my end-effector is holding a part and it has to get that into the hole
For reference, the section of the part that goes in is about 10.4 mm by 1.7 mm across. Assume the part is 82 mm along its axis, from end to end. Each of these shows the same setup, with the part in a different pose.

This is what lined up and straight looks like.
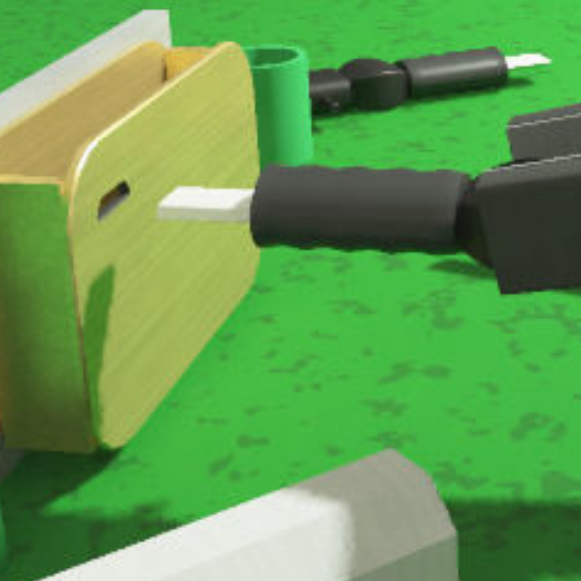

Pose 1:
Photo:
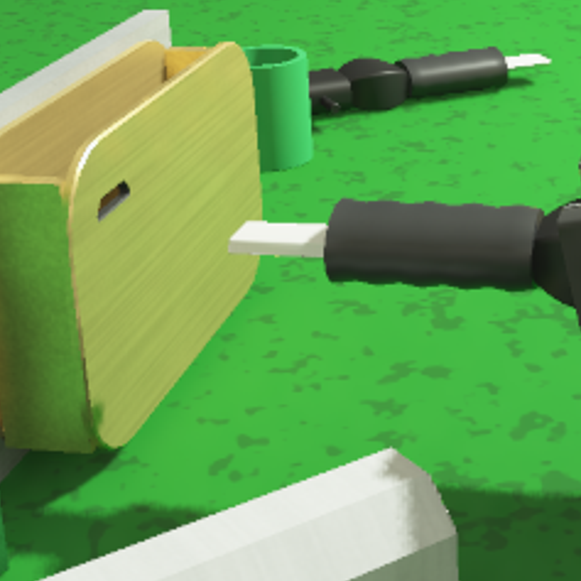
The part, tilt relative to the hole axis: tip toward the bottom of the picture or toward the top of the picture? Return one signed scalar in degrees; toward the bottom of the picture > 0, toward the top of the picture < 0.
0
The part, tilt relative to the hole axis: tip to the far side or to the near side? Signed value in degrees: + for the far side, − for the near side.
0
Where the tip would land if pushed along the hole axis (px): (116, 230)

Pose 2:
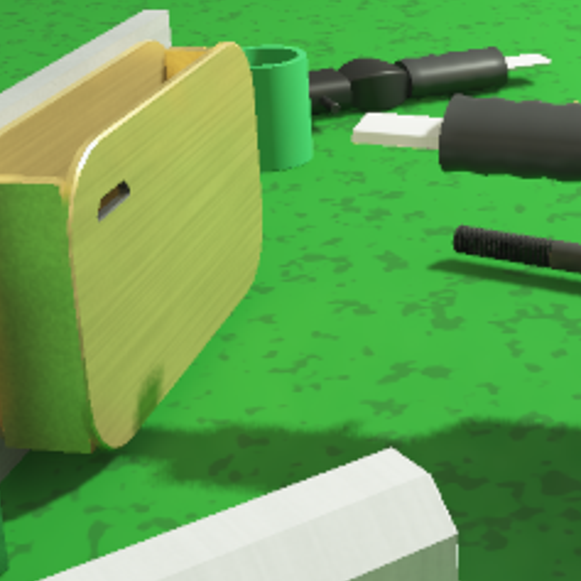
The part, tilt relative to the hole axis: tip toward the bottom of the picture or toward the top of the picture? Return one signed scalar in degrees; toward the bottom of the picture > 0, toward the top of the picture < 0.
-3
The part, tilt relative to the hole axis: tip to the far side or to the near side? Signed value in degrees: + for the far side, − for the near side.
3
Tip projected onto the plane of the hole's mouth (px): (183, 120)

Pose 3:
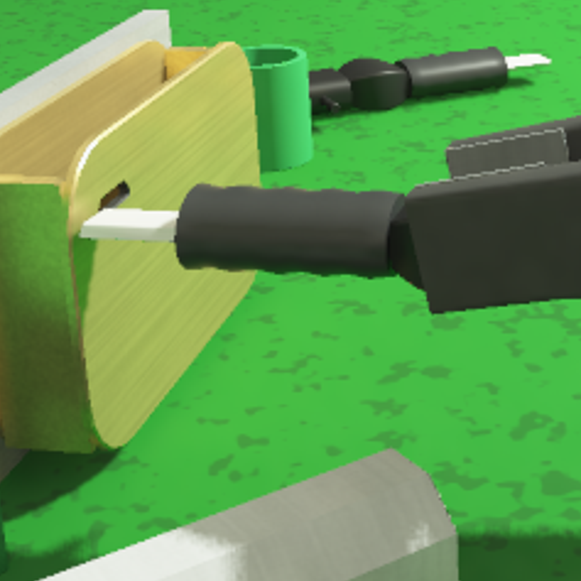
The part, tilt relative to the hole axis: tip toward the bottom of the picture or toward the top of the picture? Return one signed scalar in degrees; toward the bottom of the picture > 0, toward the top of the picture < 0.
0
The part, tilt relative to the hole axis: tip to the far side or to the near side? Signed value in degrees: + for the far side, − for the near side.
0
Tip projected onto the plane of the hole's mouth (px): (85, 221)

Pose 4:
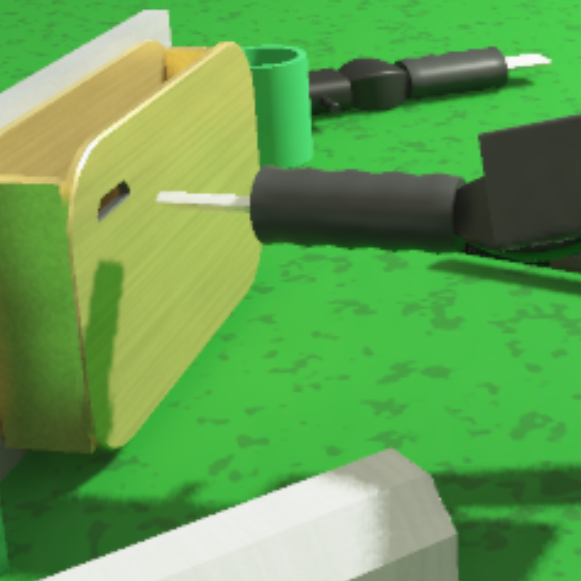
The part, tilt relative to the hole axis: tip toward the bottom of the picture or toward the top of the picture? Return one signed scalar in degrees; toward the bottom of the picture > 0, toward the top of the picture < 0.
-1
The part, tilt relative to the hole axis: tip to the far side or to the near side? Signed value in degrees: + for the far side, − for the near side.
-1
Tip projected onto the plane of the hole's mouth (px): (120, 198)

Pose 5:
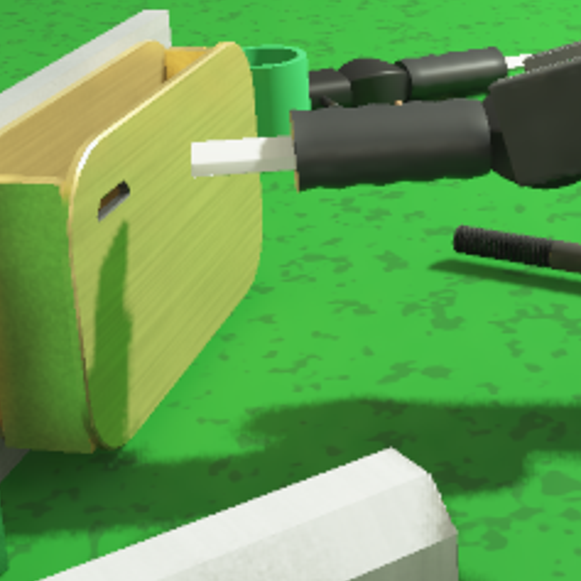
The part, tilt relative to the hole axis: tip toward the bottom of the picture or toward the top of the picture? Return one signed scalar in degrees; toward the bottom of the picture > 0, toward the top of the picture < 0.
6
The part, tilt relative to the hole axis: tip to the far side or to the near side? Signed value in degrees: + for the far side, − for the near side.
-19
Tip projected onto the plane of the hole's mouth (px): (126, 155)

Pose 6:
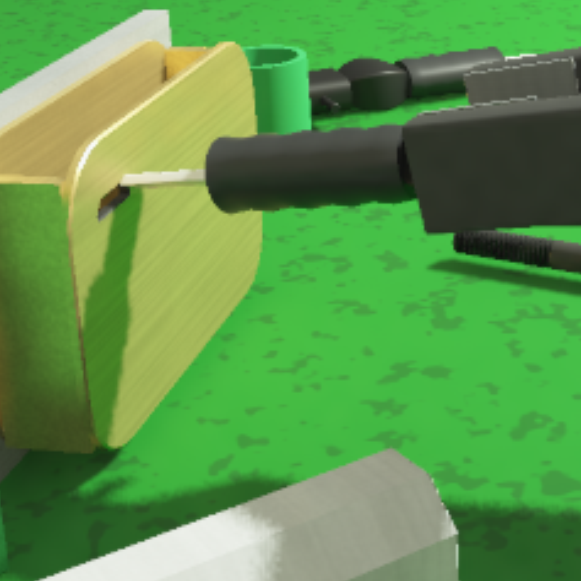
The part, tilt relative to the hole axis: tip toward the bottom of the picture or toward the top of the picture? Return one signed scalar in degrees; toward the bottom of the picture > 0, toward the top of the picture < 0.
5
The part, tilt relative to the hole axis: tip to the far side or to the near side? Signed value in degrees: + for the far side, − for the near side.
4
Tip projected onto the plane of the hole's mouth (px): (132, 181)

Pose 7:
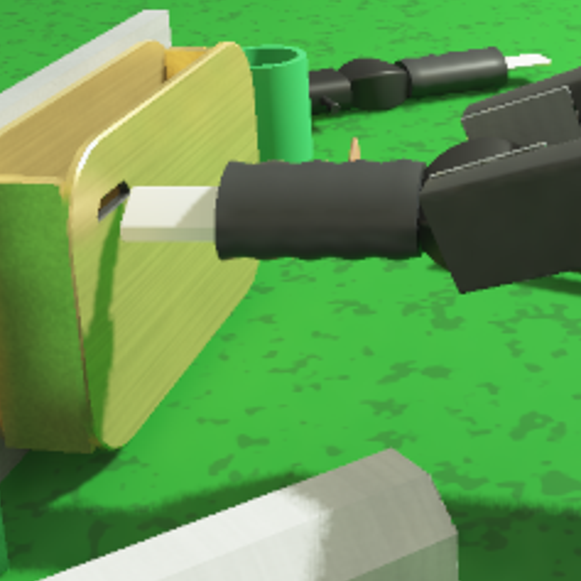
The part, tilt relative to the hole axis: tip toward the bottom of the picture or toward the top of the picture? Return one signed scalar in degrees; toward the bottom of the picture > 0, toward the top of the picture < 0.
3
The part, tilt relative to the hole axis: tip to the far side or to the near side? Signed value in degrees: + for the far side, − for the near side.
-3
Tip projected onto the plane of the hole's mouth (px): (114, 210)
